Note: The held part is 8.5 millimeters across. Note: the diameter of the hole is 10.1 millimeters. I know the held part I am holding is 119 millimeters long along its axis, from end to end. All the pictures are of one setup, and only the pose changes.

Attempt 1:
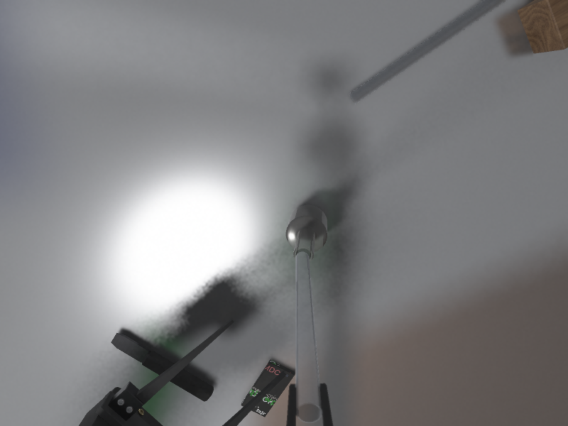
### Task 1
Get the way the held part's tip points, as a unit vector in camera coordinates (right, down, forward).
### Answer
[0.03, -0.30, 0.95]

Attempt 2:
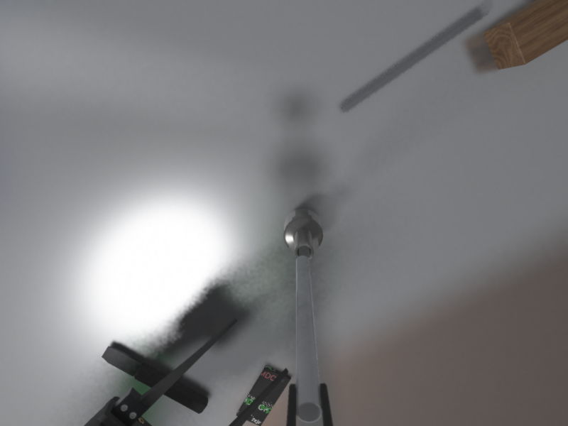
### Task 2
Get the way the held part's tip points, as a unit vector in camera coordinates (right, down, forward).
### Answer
[0.03, -0.28, 0.96]

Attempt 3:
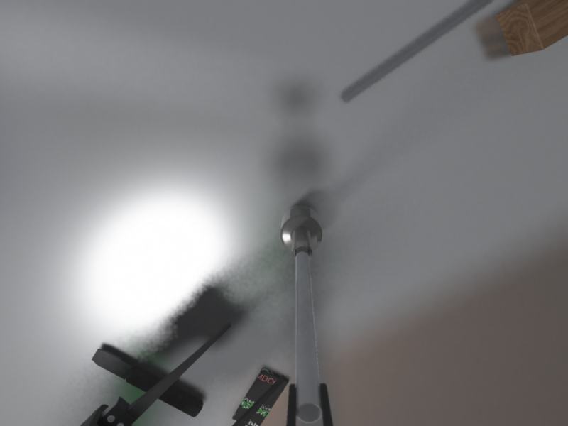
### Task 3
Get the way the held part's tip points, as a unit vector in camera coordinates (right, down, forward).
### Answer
[0.03, -0.30, 0.95]

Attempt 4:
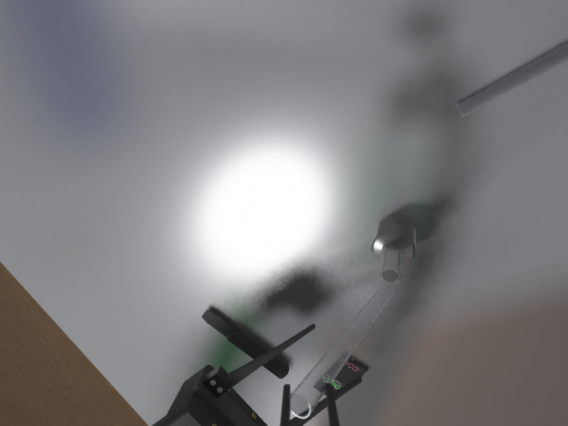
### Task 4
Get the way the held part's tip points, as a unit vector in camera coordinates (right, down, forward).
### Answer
[0.49, -0.13, 0.86]

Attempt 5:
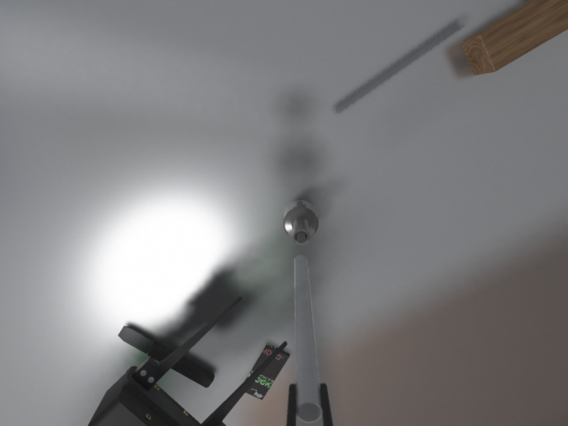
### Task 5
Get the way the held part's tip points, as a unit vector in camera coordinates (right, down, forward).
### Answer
[0.02, -0.28, 0.96]

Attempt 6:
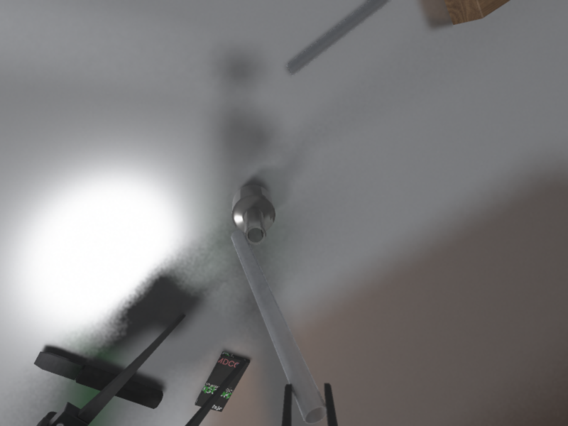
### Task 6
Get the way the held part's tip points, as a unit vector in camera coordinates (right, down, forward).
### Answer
[-0.32, -0.44, 0.84]

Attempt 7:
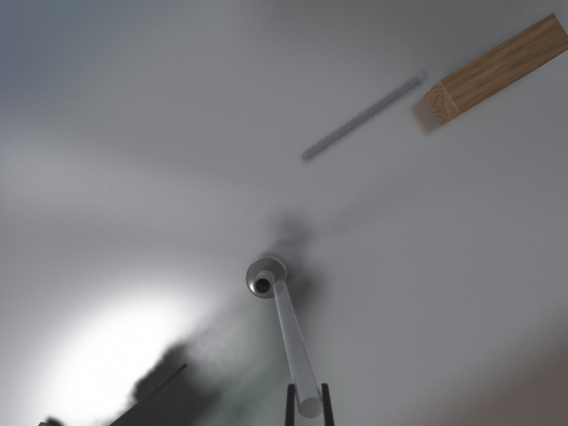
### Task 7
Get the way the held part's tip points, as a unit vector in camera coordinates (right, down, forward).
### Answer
[-0.10, -0.13, 0.99]

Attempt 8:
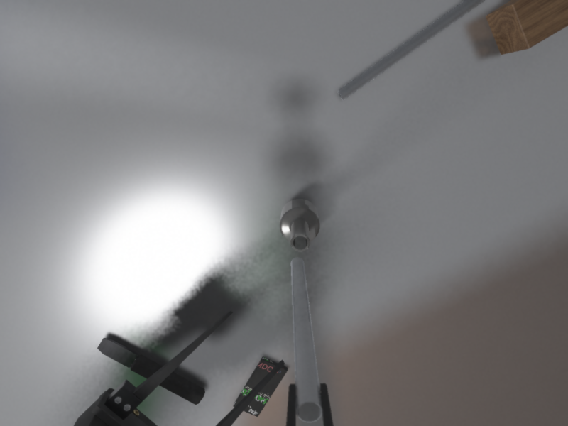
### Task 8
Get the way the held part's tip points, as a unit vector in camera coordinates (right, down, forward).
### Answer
[0.00, -0.27, 0.96]
